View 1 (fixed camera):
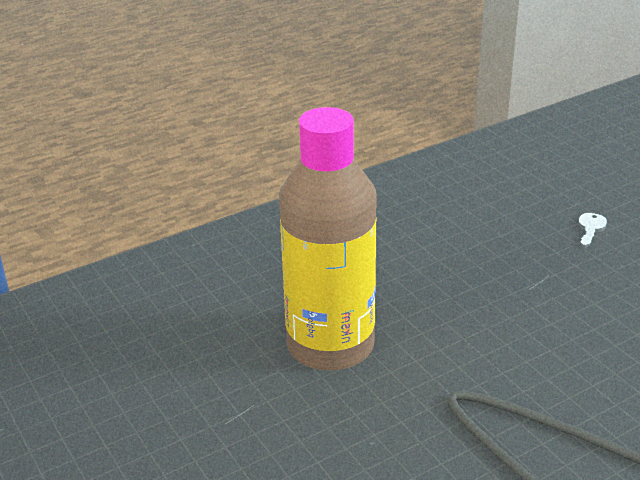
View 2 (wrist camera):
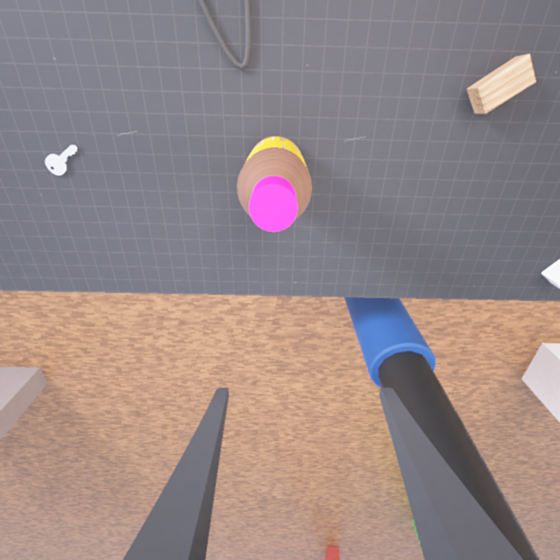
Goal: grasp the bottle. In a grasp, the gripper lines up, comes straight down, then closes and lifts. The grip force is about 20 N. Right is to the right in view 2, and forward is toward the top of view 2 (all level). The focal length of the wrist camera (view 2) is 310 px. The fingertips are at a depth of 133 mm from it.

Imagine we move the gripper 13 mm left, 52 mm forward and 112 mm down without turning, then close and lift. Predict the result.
It's held firmly, and lifts cleanly.

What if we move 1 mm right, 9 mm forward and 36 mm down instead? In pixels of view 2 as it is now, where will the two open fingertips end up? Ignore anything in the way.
(239, 322) and (364, 321)

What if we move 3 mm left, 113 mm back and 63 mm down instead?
(248, 425) and (330, 425)

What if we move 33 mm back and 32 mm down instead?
(241, 386) and (355, 386)

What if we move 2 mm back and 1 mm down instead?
(229, 391) and (378, 391)

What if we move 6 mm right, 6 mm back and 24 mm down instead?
(248, 361) and (376, 361)

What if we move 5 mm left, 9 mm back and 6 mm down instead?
(220, 393) and (361, 393)

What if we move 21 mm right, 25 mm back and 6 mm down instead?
(277, 415) and (411, 415)

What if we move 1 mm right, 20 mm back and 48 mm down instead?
(245, 350) and (353, 350)
